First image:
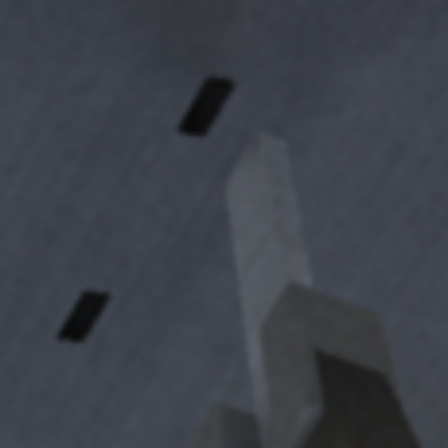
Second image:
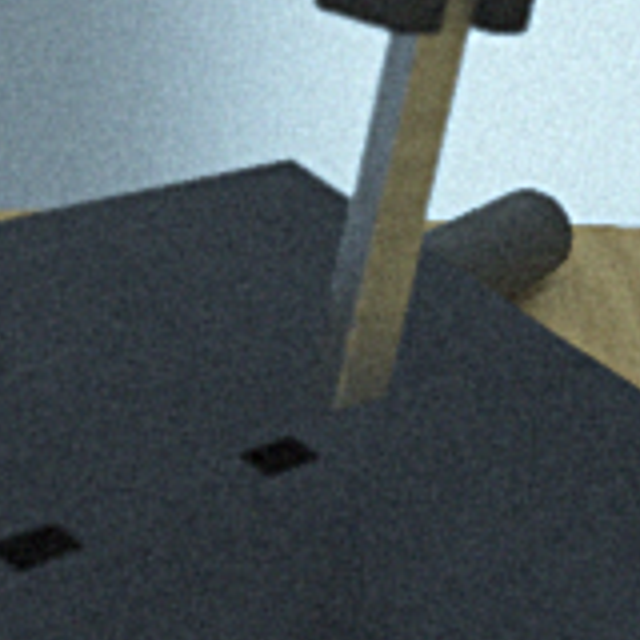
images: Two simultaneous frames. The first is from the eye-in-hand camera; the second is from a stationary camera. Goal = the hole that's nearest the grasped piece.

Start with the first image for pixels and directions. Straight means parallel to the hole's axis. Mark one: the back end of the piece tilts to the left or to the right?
left
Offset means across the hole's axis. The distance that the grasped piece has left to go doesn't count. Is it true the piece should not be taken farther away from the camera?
Yes
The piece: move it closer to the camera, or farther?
Closer
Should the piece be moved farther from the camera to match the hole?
No
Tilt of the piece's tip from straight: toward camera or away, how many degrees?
Away, 12°
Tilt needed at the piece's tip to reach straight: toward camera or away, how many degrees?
Toward, 12°
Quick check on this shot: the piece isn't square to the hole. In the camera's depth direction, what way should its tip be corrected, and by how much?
Toward the camera, 12°
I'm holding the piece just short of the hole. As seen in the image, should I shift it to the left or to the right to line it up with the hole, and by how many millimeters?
To the left, 2.5 mm
